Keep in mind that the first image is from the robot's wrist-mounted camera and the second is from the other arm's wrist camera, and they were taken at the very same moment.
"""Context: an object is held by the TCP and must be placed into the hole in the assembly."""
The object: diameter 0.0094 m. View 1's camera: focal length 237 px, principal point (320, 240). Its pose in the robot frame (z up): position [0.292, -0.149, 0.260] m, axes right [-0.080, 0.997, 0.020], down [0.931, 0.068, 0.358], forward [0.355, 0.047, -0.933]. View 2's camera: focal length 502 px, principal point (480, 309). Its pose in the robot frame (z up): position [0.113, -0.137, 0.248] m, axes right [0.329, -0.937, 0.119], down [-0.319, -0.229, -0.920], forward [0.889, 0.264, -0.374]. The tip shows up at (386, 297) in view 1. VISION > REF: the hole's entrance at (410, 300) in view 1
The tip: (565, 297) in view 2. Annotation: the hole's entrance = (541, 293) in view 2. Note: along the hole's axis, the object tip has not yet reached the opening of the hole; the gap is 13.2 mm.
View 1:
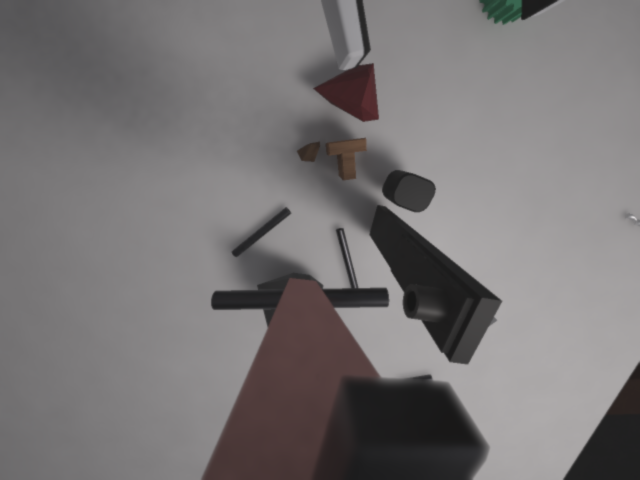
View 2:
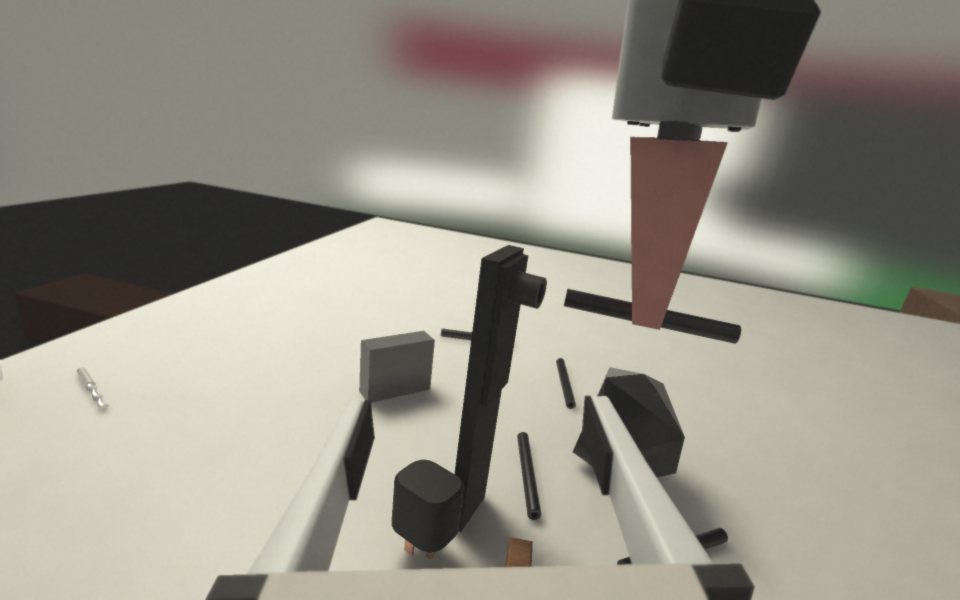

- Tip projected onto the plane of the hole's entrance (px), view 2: (541, 291)
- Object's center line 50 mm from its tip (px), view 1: (283, 299)
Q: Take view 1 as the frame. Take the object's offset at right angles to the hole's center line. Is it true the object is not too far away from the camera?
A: Yes
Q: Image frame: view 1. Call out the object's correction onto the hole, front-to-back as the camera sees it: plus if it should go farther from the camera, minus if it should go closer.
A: +2 mm
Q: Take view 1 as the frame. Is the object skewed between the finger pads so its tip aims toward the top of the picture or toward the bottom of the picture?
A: Up
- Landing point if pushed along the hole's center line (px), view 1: (412, 301)
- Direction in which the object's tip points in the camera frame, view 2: [-0.96, -0.22, 0.16]
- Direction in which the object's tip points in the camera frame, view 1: [1.00, -0.02, -0.01]
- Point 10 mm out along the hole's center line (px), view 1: (391, 298)
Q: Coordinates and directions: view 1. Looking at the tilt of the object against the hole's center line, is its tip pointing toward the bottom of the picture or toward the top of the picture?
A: Up
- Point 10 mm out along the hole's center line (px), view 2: (559, 298)
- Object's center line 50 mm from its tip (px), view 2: (665, 319)
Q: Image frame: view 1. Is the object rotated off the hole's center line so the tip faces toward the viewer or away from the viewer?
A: Toward
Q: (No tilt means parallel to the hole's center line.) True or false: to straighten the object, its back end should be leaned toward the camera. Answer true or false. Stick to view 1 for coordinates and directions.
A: true
